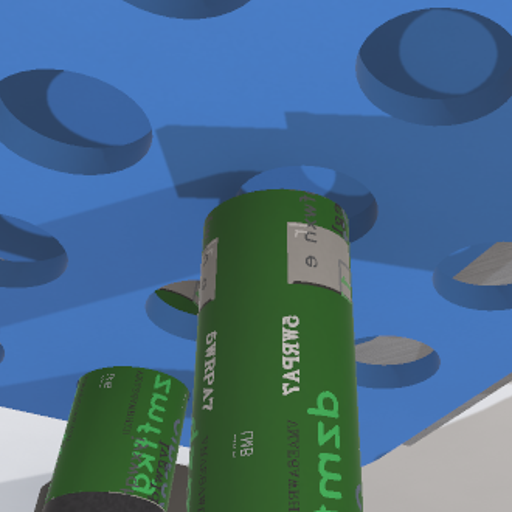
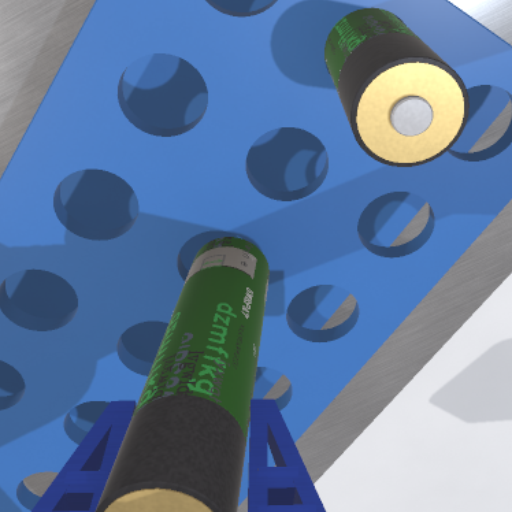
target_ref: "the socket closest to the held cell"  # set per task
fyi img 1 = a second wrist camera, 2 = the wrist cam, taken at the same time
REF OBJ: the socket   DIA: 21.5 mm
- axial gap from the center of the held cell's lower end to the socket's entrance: 2.8 mm

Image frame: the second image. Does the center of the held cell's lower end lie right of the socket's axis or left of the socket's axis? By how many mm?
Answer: 4.1 mm right
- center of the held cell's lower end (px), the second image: (231, 270)

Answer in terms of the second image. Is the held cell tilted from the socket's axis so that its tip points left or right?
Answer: right

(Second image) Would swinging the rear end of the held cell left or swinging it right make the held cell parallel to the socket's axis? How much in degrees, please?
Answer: 6° right
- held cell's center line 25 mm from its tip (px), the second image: (215, 332)
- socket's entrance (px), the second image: (216, 263)
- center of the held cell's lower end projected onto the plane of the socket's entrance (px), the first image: (279, 208)
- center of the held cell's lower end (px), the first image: (277, 224)

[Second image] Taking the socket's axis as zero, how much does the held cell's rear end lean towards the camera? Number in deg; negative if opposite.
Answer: 6

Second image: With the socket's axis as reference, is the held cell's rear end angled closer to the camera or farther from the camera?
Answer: closer
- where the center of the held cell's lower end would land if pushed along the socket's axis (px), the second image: (231, 264)
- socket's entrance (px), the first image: (306, 210)
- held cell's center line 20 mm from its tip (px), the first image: (276, 355)
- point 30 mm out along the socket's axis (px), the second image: (206, 349)
